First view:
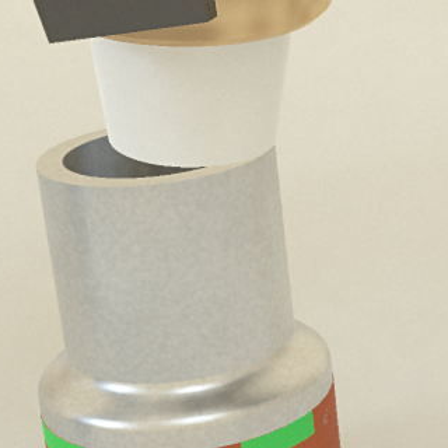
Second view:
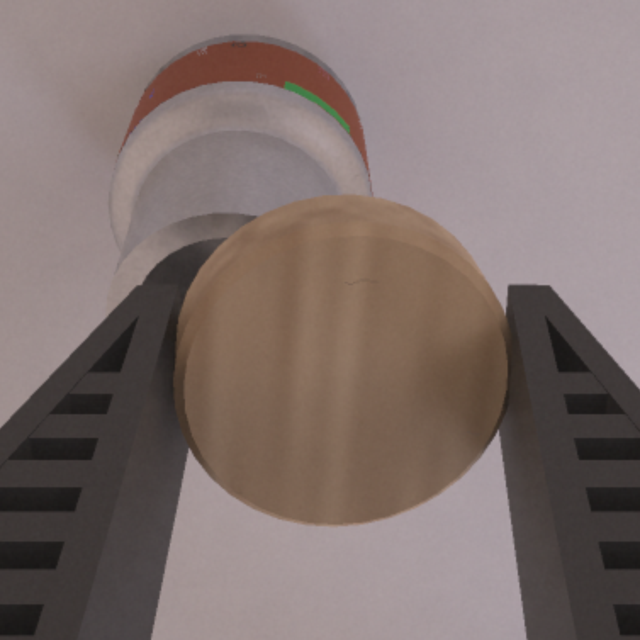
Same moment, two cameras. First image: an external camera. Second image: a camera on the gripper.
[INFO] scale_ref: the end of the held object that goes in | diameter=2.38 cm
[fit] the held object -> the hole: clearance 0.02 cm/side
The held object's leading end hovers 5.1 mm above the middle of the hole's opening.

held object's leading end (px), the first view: [193, 134]
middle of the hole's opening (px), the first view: [155, 150]
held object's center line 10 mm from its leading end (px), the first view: [191, 55]
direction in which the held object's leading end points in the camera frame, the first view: [-0.03, 0.88, 0.47]
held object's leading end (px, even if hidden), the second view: [321, 281]
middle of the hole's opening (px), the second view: [230, 322]
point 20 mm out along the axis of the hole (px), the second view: [220, 420]
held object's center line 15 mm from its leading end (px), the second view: [336, 336]
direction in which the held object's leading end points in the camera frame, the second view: [-0.15, -0.37, 0.92]
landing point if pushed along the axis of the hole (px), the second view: [320, 260]
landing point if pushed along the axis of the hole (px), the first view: [198, 174]
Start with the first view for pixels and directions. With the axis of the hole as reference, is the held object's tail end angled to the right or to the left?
right
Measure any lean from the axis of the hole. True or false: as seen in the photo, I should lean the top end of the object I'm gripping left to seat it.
True
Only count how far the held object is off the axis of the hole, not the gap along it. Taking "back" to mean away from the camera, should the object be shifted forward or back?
back
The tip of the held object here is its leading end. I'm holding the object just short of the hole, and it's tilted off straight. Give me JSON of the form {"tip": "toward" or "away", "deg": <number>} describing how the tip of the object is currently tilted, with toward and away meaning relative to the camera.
{"tip": "away", "deg": 7}
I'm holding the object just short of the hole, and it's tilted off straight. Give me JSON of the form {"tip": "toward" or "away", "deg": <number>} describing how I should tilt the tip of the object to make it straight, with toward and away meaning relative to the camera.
{"tip": "toward", "deg": 7}
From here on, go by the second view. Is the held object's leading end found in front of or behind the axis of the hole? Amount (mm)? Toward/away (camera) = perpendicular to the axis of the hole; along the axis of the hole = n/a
9.4 mm in front
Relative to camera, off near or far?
Near
